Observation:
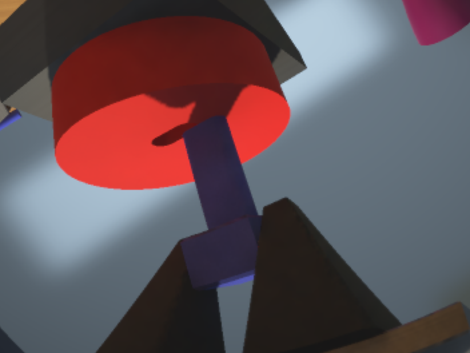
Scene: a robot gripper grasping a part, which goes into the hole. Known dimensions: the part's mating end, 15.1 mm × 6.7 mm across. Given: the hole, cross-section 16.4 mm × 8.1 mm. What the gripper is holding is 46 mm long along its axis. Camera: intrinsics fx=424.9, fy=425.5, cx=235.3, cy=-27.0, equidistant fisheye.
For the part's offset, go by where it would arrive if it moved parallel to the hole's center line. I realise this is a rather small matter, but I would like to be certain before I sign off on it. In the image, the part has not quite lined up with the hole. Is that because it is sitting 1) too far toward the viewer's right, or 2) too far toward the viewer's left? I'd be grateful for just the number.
1
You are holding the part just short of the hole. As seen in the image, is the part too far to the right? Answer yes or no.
Yes
